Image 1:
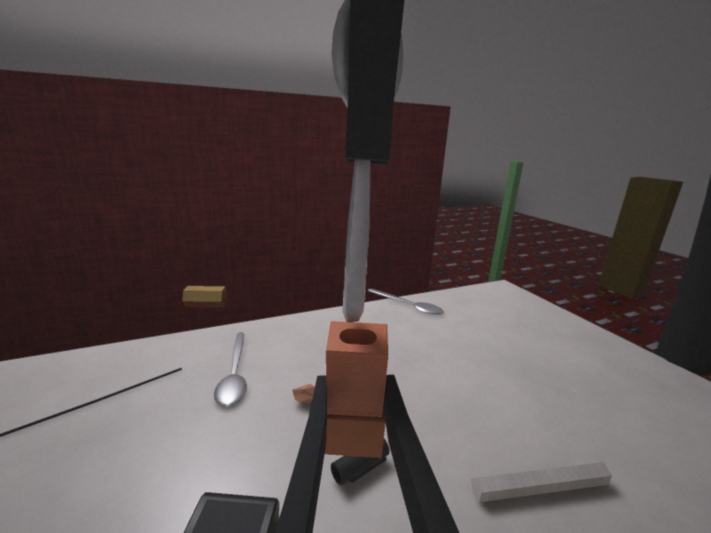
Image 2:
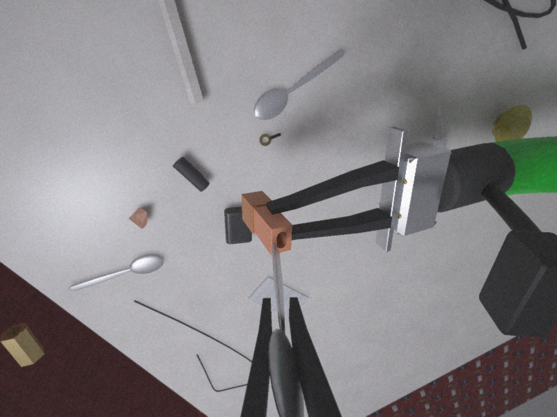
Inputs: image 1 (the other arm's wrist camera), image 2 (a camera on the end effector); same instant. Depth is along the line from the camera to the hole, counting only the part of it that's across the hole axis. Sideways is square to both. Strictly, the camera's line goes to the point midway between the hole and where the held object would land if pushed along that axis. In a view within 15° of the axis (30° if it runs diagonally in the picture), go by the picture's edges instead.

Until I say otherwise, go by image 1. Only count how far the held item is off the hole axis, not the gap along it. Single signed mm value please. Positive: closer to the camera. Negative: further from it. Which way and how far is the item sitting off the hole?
-6.2
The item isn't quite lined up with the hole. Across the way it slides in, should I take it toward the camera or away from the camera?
toward
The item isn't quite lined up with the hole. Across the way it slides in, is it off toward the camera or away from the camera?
away
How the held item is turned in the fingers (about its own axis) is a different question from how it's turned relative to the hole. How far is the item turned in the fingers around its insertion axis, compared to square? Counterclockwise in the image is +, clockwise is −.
29°
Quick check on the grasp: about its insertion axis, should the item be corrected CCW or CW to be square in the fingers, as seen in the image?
CW
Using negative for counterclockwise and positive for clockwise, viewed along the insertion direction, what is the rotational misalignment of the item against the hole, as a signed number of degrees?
-29°
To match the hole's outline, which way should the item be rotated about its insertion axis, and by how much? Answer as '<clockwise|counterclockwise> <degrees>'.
clockwise 29
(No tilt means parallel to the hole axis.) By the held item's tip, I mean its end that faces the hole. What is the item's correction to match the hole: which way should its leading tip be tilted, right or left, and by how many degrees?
Right, 2 degrees
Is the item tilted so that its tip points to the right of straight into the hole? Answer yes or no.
no
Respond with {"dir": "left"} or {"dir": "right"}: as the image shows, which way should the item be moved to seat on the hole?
{"dir": "right"}
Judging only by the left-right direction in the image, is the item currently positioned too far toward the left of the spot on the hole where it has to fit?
Yes
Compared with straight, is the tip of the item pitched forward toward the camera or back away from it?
The tip is pitched forward toward the camera.
